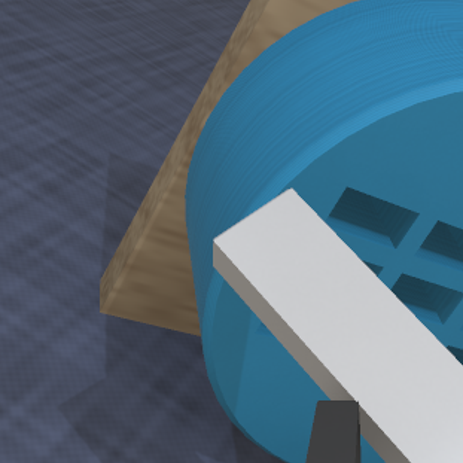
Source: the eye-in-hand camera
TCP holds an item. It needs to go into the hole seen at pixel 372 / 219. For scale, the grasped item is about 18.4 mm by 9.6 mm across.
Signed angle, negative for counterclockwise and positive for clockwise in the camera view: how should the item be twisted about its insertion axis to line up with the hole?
35°
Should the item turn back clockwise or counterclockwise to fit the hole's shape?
clockwise
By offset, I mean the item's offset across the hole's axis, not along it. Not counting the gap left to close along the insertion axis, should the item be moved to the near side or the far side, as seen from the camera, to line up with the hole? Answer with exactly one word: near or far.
far
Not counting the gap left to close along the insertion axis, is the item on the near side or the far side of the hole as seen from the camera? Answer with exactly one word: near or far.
near
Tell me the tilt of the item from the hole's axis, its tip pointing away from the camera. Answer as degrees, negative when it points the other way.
-33
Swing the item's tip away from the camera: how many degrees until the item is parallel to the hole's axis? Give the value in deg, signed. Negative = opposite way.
33
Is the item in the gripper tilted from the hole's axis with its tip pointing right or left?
left
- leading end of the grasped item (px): (250, 224)
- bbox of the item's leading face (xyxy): [213, 189, 288, 261]
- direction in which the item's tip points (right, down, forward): [-0.69, -0.65, 0.31]
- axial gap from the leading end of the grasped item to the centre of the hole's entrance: 10.1 mm
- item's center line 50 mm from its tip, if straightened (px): (302, 431)
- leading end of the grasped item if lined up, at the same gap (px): (385, 247)
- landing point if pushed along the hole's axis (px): (243, 196)
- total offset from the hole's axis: 28.9 mm
